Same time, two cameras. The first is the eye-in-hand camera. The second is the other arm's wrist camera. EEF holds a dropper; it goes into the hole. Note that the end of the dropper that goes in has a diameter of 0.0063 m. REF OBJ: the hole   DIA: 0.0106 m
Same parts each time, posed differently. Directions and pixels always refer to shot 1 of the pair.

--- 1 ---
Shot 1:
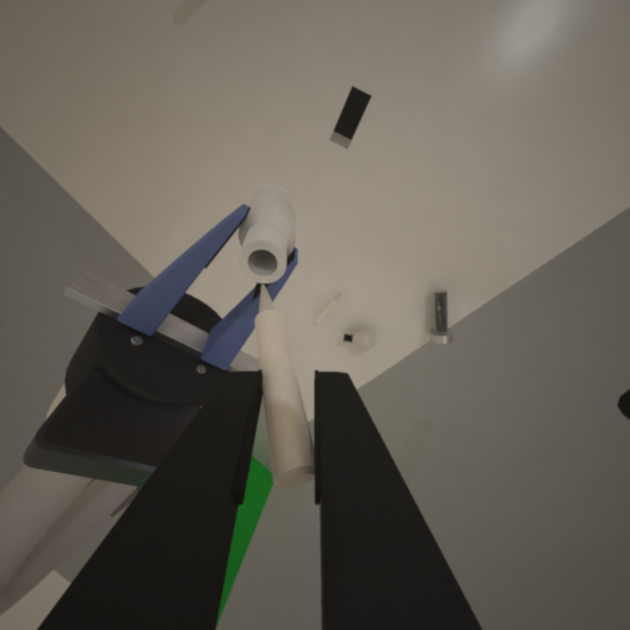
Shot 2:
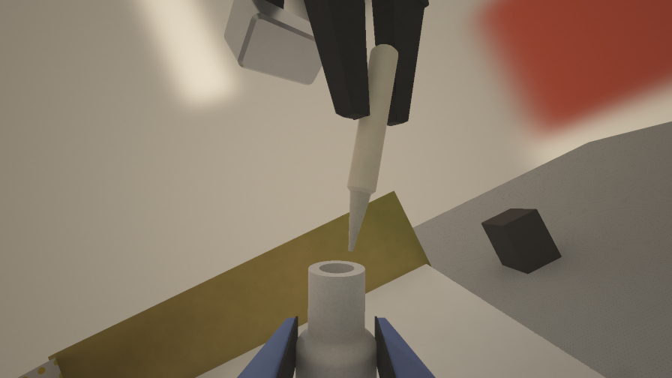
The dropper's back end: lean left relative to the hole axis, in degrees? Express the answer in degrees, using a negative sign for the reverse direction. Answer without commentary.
-11.0

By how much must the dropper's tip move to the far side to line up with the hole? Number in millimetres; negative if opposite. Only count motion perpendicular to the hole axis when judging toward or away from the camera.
-6

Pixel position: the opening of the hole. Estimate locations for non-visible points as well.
(262, 263)

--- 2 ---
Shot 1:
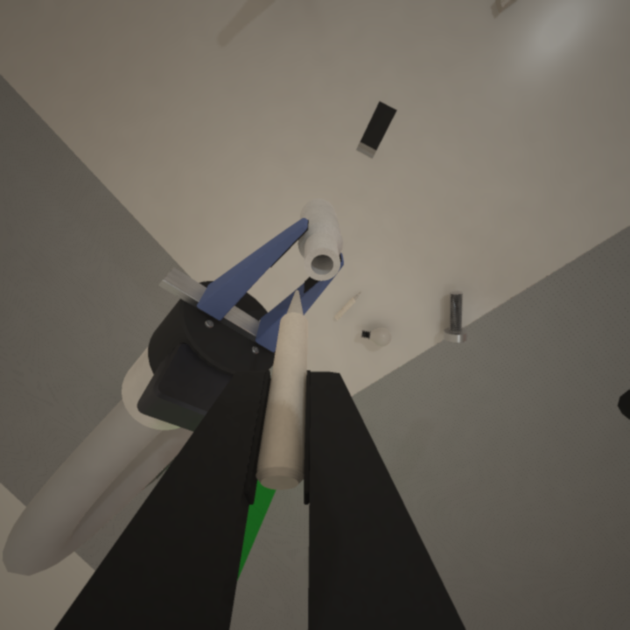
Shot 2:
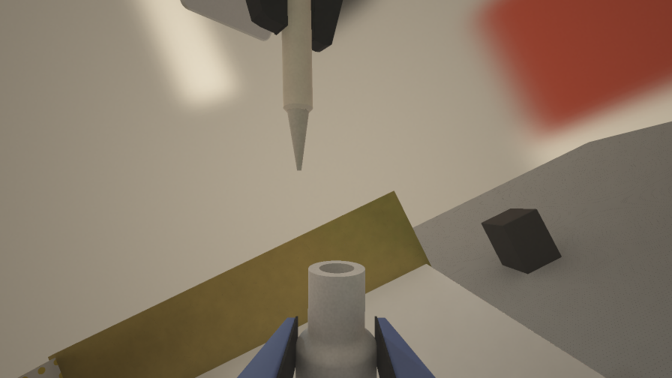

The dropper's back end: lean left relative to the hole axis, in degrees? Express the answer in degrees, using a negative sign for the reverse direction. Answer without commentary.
0.8

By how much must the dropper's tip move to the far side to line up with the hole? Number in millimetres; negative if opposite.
5

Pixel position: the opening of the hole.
(322, 265)

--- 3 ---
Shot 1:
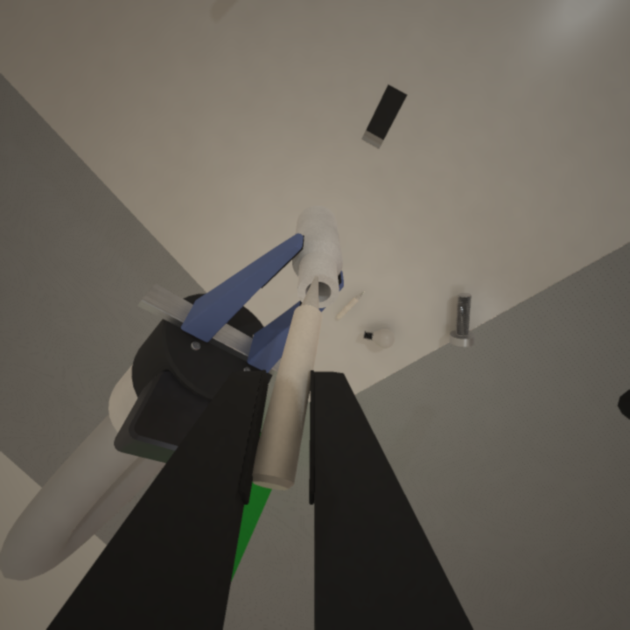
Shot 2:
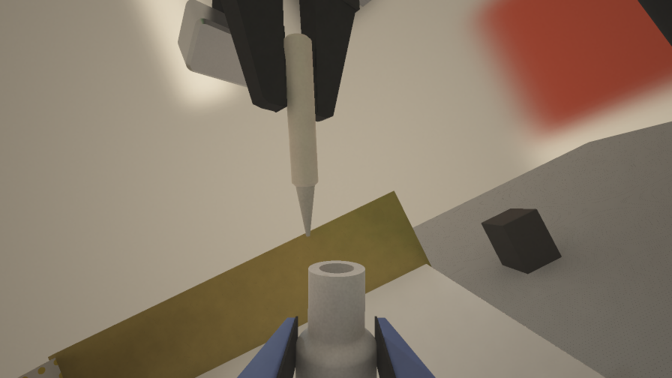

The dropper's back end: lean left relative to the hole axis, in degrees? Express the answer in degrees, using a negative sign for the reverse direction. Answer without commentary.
8.6

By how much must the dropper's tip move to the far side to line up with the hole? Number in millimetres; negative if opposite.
13

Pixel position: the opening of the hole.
(318, 292)

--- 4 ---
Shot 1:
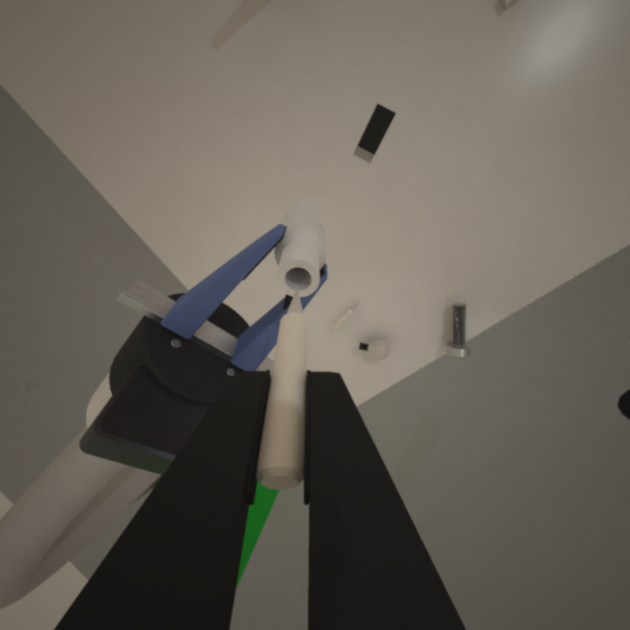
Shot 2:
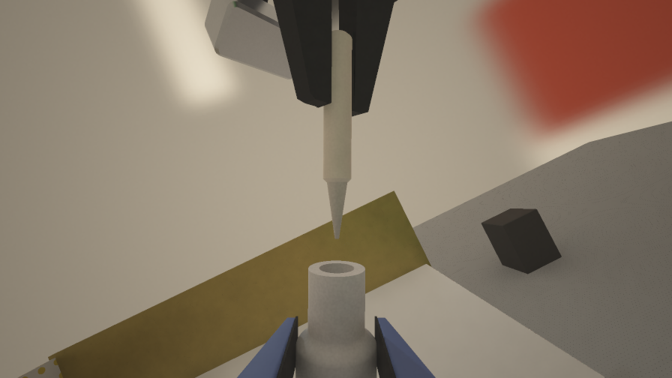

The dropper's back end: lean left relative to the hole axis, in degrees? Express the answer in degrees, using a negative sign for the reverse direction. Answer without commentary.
0.0

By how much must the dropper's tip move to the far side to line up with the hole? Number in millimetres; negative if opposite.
0

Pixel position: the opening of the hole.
(298, 279)
